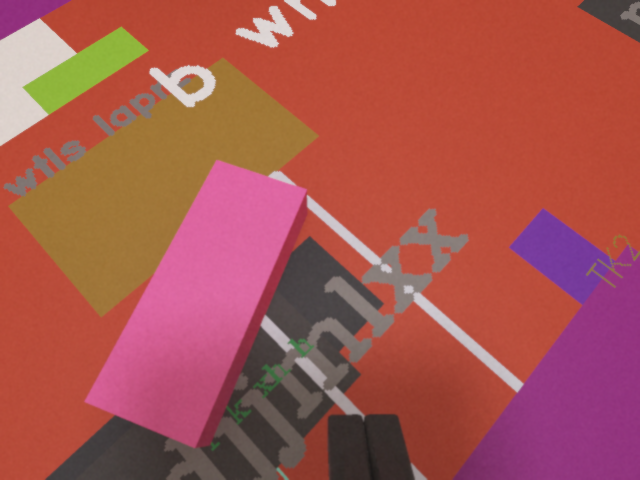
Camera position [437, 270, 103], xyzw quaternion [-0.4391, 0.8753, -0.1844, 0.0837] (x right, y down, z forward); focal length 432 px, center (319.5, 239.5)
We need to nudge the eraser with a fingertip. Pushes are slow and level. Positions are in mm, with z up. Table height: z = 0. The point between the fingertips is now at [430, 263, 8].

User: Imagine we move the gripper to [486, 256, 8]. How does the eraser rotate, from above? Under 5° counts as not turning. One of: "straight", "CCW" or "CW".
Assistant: CCW
